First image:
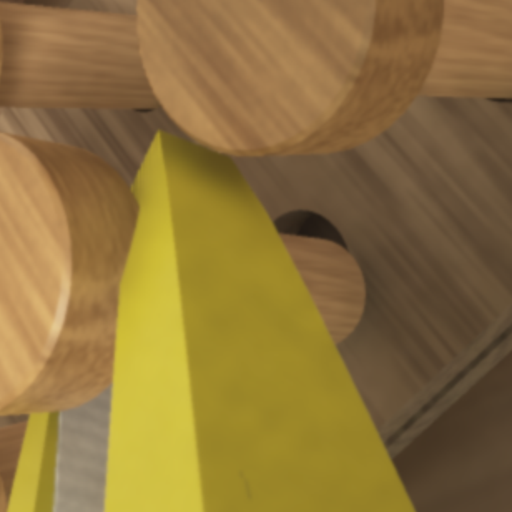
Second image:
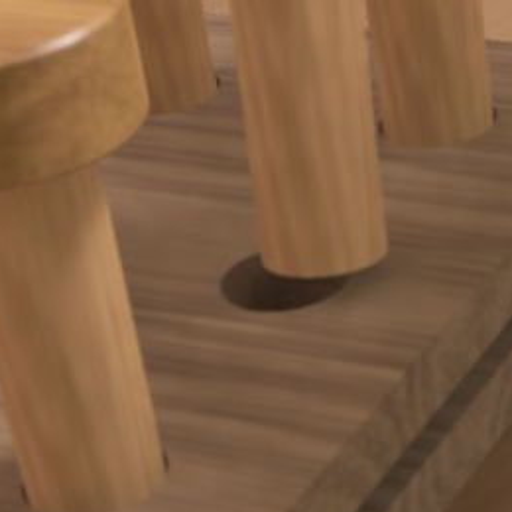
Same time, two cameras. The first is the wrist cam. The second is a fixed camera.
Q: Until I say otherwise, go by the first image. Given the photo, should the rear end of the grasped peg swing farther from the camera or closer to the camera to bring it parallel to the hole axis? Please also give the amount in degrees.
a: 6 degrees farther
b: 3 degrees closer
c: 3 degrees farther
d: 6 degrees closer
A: a
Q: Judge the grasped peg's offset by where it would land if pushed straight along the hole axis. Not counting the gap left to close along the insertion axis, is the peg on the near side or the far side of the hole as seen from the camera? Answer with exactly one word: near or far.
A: near
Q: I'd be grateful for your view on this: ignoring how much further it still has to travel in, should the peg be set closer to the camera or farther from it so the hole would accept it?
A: farther
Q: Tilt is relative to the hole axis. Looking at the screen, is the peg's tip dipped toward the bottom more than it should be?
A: Yes
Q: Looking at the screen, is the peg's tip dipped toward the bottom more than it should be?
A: Yes
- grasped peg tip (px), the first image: [316, 293]
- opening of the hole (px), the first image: [303, 265]
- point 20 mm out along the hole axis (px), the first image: [201, 281]
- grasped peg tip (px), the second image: [324, 254]
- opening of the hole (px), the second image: [285, 278]
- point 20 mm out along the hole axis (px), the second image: [255, 105]
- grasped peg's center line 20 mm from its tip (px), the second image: [302, 67]
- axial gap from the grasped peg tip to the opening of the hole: 3.1 mm
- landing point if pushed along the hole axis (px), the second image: [328, 280]
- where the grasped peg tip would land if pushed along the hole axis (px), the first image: [330, 290]
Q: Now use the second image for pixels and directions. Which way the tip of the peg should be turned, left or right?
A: It should be turned to the right.
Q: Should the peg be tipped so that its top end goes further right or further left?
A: left
